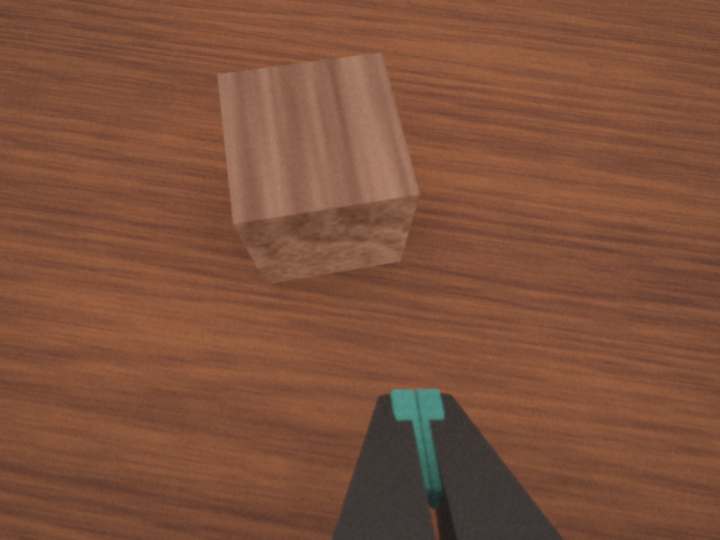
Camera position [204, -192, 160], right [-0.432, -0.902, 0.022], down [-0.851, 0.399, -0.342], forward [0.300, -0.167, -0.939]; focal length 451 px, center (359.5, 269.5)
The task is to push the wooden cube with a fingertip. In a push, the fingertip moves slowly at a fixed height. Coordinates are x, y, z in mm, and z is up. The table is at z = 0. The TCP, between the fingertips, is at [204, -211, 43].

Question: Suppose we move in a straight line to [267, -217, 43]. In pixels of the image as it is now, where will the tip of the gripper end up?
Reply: [333, 189]

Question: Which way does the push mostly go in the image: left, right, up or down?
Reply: up

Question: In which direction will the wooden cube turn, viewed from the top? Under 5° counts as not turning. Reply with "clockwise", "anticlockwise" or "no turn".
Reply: no turn

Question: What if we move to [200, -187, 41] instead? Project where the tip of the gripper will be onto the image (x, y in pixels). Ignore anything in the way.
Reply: [335, 459]

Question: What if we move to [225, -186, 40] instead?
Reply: [294, 368]

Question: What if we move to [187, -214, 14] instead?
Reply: [438, 453]

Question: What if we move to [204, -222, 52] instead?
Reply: [460, 374]
